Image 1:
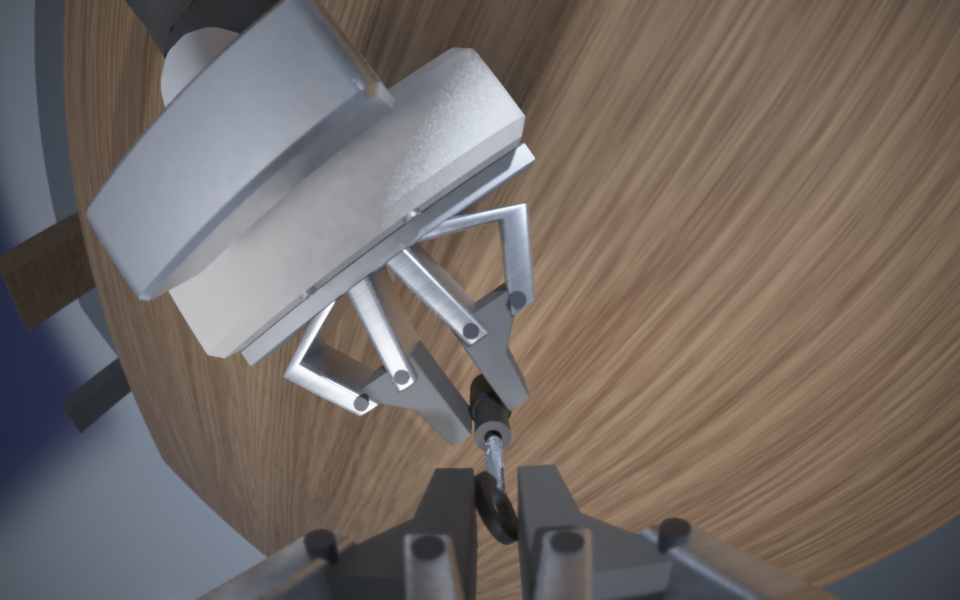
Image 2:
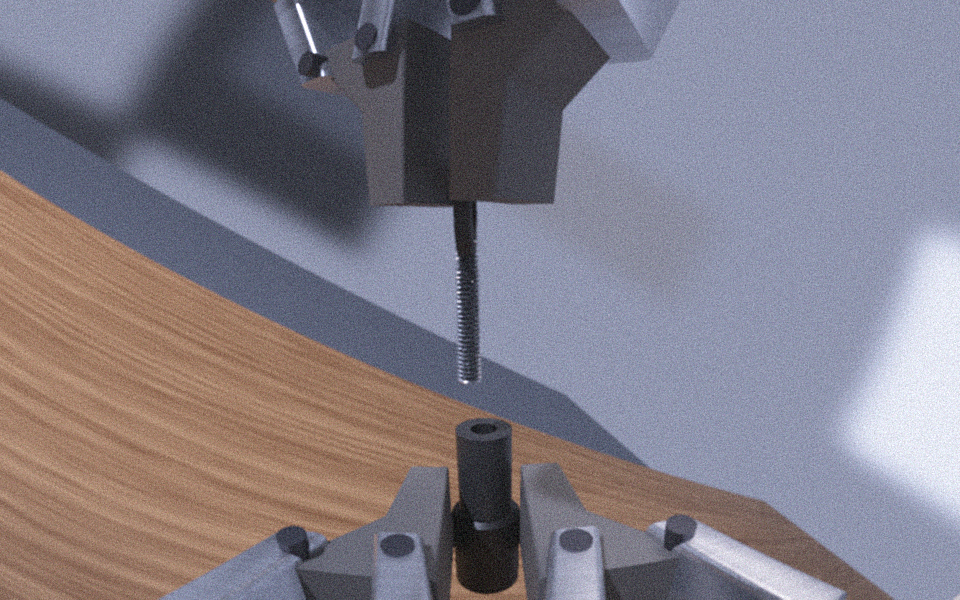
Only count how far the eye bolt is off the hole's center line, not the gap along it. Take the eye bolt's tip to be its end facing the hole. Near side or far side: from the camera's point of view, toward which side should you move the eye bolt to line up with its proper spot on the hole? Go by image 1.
Far side

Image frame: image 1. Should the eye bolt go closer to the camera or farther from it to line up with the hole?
Farther

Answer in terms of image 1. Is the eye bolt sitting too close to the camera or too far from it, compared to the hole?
Too close

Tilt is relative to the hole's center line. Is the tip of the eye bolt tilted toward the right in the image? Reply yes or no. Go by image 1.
yes
